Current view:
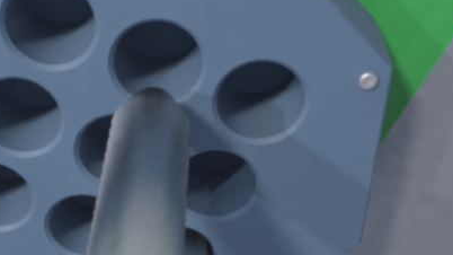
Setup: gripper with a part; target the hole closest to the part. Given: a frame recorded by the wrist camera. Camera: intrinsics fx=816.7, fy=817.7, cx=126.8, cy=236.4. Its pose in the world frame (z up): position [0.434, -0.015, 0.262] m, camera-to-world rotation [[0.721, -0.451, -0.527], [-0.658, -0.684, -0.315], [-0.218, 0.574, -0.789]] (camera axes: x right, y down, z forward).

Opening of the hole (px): (157, 65)
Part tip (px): (153, 105)
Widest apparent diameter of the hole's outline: 90 px
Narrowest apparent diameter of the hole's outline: 81 px
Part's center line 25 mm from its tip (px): (147, 154)
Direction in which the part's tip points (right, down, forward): [0.09, -0.64, 0.77]
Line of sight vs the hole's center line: 27 degrees
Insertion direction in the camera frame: [0.07, -0.63, 0.77]
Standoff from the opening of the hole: 10.6 mm
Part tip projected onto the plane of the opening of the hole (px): (155, 87)
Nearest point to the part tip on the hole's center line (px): (155, 83)
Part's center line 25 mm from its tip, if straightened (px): (149, 153)
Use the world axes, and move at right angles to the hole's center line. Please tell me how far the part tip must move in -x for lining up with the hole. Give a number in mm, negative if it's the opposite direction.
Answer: -5.3
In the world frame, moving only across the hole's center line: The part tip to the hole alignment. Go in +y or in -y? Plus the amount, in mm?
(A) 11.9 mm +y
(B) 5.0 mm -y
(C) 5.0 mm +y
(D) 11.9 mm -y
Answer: C
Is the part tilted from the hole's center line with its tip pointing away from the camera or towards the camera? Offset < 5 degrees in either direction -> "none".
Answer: none
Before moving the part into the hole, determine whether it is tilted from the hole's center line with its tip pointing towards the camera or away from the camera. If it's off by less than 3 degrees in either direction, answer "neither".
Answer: neither
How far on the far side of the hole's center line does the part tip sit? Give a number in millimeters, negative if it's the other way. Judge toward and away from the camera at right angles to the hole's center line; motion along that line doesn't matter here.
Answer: 7.3
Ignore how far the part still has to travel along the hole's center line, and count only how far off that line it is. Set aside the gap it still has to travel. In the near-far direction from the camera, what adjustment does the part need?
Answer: Move it nearer the camera.
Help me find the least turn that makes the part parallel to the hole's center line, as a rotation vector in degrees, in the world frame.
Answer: [0, 1, 0]
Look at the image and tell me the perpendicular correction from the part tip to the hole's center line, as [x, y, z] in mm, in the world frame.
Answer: [5.3, 5.0, 0.3]
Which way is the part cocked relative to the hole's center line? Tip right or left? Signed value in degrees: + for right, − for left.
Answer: 1
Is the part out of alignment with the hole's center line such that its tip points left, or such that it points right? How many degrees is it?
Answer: 1 degree right
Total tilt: 1 degree
